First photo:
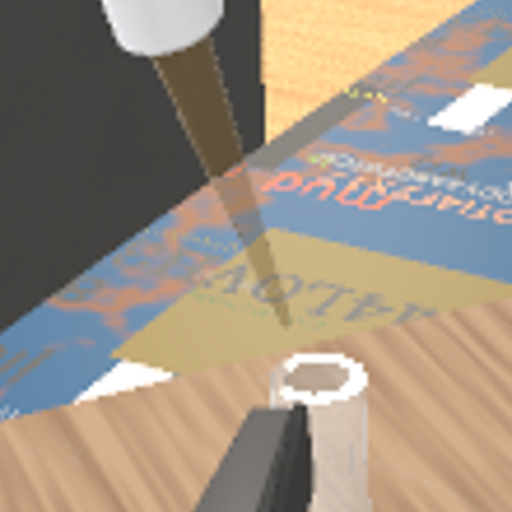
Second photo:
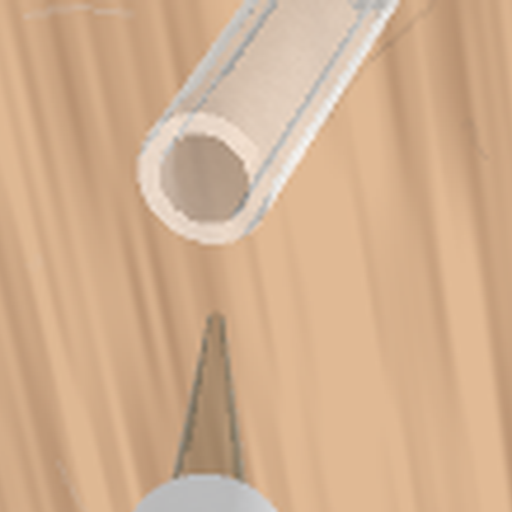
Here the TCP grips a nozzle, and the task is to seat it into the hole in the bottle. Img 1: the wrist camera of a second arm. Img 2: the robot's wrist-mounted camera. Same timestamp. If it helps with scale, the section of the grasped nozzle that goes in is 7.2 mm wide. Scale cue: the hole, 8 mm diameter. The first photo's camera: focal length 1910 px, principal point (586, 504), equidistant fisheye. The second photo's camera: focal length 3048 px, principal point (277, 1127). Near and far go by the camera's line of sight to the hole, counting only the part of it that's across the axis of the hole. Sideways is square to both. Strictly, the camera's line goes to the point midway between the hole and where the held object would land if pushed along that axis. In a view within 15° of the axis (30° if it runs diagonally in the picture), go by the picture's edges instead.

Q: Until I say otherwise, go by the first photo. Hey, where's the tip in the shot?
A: (286, 323)
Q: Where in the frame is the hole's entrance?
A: (317, 377)
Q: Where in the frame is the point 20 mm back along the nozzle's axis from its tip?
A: (239, 202)
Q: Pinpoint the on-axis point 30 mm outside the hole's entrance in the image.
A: (310, 148)
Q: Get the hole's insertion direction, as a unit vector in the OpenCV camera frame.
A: [-0.04, 0.82, 0.57]
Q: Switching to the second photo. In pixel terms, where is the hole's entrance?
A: (204, 179)
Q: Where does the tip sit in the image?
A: (215, 320)
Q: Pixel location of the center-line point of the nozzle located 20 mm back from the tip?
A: (211, 411)
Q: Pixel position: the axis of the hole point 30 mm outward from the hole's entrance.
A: (87, 353)
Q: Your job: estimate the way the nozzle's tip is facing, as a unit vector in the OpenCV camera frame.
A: [0.00, -0.59, 0.81]
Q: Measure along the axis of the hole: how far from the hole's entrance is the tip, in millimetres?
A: 1 mm
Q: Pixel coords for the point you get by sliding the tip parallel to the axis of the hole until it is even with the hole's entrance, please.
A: (218, 316)
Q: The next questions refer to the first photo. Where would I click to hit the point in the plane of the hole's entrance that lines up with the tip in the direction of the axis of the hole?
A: (286, 329)
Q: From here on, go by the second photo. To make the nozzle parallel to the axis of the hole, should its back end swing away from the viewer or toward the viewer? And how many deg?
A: 15 degrees away
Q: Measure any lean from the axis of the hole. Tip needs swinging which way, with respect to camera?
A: Toward the camera.
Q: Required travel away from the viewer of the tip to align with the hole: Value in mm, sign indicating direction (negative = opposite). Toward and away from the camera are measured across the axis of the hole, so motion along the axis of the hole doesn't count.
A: -10
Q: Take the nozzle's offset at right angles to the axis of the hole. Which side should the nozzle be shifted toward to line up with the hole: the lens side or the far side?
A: the lens side
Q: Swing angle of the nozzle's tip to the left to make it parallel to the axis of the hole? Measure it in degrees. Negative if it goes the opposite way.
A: -10
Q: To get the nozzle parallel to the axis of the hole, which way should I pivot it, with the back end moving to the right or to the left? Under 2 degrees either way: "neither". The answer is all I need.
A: left
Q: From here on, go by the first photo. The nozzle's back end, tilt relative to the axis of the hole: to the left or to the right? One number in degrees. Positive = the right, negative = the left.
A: -14
